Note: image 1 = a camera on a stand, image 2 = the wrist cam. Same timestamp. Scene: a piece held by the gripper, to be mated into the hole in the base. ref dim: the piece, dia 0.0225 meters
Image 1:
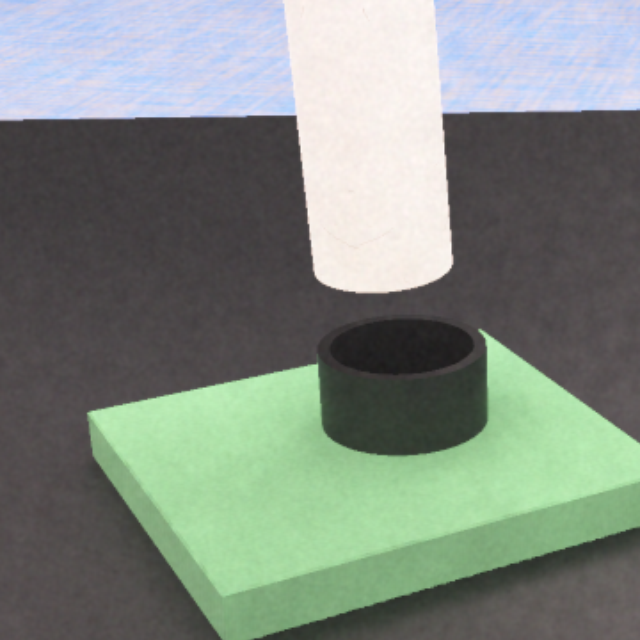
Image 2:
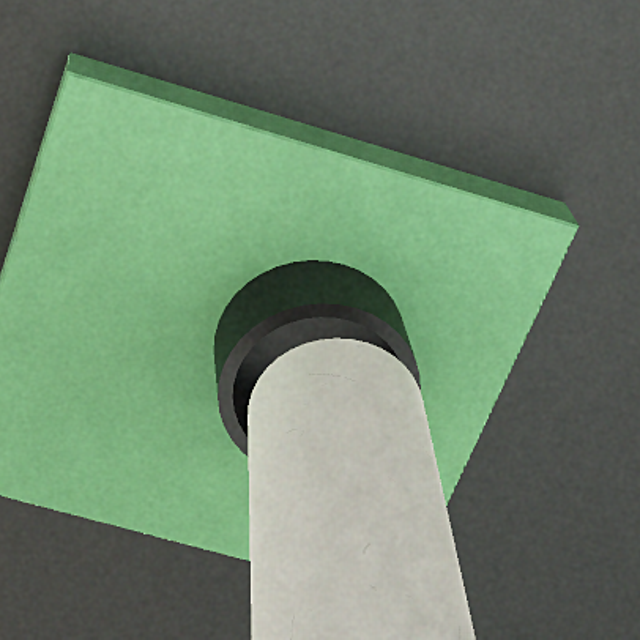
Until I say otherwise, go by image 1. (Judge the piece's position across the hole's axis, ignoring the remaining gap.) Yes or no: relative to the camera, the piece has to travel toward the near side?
Yes
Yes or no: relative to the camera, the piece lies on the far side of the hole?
Yes
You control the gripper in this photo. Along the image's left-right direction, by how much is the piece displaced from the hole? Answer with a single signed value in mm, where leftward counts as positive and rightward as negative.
+2.4 mm
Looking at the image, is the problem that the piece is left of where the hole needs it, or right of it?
It's left of it.
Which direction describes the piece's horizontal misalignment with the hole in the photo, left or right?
Left
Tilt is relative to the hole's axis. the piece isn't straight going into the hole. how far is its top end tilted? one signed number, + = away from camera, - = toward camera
-2°
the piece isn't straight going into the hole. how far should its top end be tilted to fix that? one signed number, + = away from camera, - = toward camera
+2°
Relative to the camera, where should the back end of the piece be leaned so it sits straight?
Away from the camera
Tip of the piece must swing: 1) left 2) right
1
